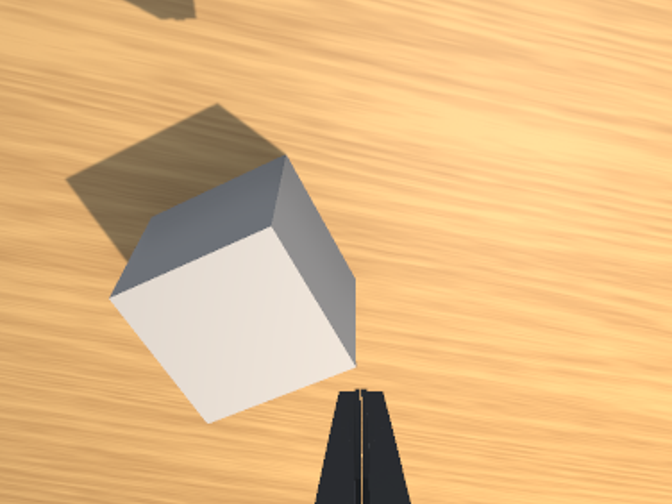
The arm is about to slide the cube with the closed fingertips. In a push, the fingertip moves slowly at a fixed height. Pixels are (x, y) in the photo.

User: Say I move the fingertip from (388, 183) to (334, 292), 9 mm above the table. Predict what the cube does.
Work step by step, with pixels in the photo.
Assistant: In the photo, it goes mostly down.
The center of mass is at (247, 287). Projected to the push's height, it's at (253, 259).
The push's line passes right of the center of mass.
Pushing down, right of the center of mass, turns it clockwise.
Answer: It slides, and turns clockwise by about 25° (seen from above).
